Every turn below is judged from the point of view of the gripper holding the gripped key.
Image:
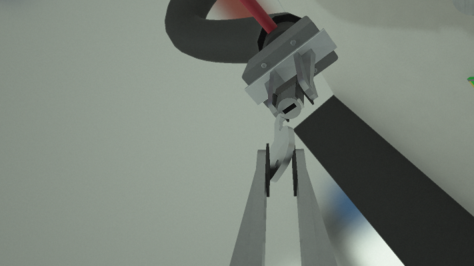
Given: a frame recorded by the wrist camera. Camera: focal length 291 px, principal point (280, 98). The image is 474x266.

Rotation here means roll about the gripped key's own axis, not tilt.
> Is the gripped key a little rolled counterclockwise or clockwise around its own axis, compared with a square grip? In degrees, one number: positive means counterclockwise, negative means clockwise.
-27
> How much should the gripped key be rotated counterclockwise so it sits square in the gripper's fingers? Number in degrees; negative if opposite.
27
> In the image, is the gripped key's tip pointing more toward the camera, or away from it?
away
